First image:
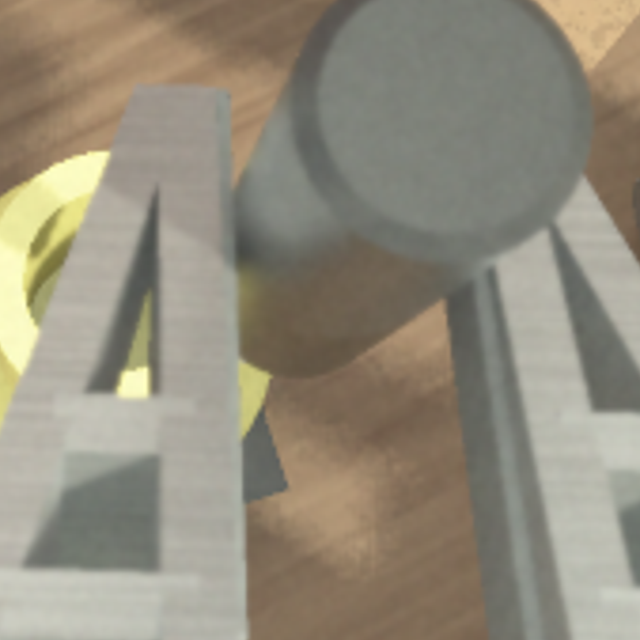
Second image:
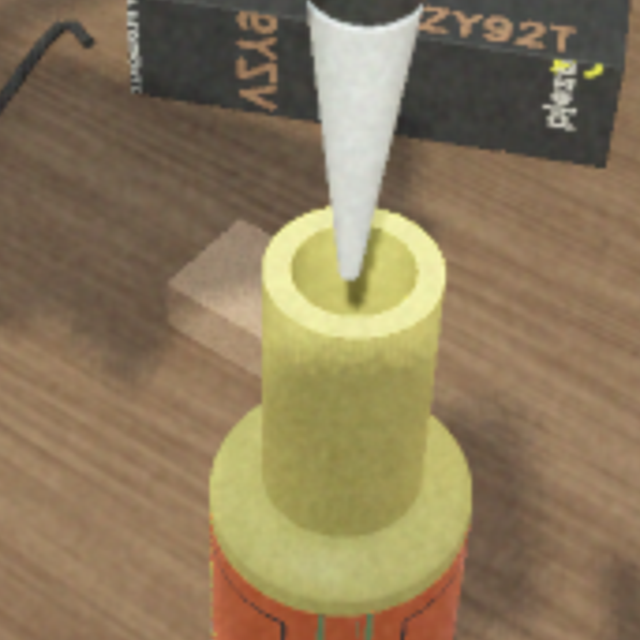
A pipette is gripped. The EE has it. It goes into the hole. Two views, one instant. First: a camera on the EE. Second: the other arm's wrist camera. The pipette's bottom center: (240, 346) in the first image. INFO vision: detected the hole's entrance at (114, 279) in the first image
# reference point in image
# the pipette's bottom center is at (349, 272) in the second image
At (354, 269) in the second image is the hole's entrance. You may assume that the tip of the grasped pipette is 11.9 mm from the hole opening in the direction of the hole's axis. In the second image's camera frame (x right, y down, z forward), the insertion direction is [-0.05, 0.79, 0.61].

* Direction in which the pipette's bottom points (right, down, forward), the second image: [-0.05, 0.79, 0.61]
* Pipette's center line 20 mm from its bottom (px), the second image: (357, 139)
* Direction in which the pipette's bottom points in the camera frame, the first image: [-0.07, 0.30, 0.95]
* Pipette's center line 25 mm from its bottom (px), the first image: (272, 309)
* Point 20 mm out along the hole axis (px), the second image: (361, 149)
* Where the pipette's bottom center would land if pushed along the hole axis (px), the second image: (345, 342)
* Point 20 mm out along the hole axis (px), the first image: (122, 245)
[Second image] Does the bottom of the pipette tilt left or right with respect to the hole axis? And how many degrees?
0°
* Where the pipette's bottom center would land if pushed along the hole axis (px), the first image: (228, 360)
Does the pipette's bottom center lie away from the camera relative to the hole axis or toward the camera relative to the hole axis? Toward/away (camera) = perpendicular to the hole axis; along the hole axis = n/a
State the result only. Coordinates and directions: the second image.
Toward
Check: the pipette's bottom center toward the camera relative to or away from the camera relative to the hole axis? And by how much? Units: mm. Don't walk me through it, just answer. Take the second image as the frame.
Toward, 12.1 mm
